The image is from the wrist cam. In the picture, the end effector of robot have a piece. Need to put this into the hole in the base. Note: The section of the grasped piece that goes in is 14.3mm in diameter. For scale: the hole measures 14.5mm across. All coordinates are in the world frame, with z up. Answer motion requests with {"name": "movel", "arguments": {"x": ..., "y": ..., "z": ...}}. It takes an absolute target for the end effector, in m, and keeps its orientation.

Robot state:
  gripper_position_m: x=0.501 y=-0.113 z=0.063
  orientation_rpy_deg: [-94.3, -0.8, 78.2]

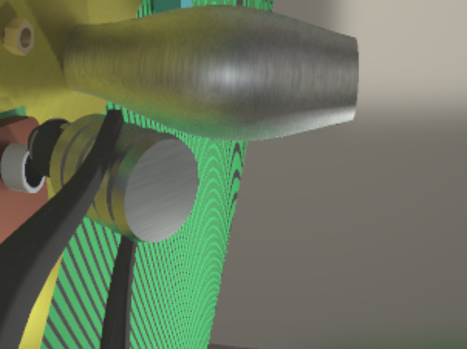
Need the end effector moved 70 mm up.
{"name": "movel", "arguments": {"x": 0.501, "y": -0.113, "z": 0.133}}
